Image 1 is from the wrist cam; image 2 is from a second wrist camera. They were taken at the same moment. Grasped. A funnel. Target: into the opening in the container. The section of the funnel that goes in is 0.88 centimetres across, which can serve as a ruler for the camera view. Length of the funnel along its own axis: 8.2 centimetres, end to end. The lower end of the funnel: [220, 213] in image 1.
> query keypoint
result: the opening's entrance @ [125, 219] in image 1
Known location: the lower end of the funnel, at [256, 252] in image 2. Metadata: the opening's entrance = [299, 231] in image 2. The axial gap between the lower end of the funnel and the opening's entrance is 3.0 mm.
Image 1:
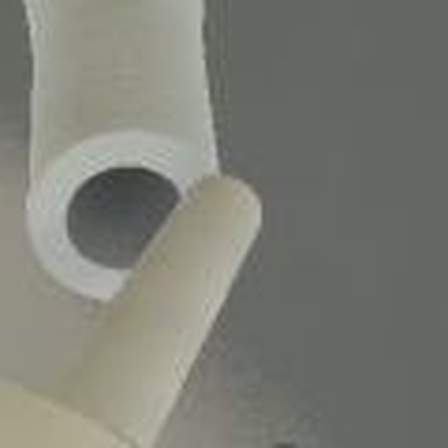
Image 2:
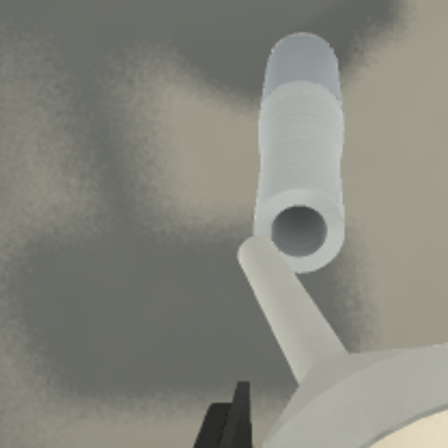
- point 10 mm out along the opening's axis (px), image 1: [128, 278]
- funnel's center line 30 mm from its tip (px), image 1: [121, 380]
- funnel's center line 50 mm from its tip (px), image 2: [350, 415]
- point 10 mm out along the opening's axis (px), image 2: [298, 255]
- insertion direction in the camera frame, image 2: [-0.10, -0.29, 0.95]
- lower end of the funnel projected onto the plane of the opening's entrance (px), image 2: [257, 245]
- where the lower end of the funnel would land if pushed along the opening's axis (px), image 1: [218, 196]

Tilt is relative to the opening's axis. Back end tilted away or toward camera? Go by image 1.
toward

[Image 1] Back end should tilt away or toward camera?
away

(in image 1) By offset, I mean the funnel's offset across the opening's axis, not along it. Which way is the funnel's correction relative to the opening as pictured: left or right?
Left

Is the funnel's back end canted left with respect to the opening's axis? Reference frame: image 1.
yes

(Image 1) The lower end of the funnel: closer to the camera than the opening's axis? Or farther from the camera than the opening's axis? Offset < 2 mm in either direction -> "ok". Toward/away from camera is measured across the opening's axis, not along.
ok

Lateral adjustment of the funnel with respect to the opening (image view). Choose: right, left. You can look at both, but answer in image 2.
Right

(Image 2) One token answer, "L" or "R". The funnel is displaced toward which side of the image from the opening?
L
